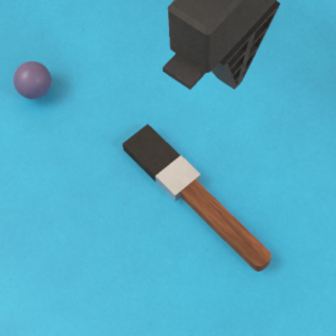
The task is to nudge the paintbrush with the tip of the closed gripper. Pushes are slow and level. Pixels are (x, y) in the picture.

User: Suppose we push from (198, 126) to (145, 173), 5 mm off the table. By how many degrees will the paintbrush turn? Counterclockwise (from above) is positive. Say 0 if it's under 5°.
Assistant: 24
